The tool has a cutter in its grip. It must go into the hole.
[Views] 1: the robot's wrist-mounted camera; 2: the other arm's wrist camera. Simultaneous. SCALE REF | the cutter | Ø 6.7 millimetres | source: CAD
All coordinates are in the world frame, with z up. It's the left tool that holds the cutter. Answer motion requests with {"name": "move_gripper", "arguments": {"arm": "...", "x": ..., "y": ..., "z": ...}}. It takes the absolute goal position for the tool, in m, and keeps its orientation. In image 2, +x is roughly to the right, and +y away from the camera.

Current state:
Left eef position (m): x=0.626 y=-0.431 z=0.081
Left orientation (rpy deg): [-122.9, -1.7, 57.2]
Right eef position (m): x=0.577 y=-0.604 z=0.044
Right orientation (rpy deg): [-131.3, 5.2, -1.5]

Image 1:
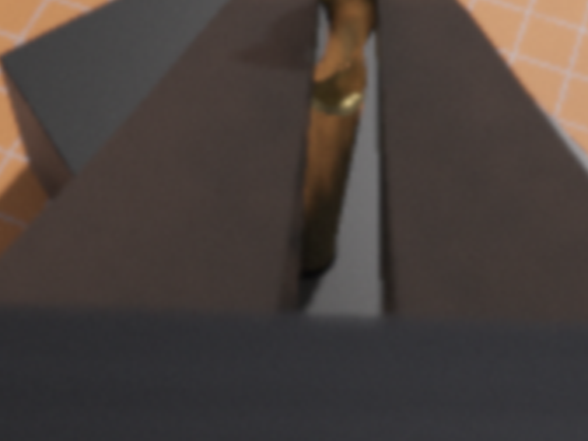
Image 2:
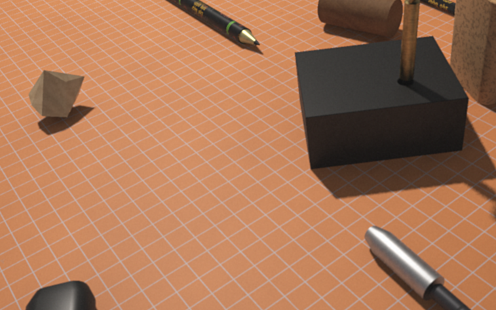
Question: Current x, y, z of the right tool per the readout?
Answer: x=0.577 y=-0.604 z=0.044
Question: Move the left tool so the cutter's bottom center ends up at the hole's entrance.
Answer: {"name": "move_gripper", "arguments": {"arm": "left", "x": 0.626, "y": -0.431, "z": 0.080}}
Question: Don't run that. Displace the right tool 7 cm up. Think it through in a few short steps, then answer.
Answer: Now at x=0.577 y=-0.604 z=0.044
Move by x=0.000 y=0.000 z=0.070
x: 0.577 + 0.000 = 0.577
y: -0.604 + 0.000 = -0.604
z: 0.044 + 0.070 = 0.114
Answer: {"name": "move_gripper", "arguments": {"arm": "right", "x": 0.577, "y": -0.604, "z": 0.114}}
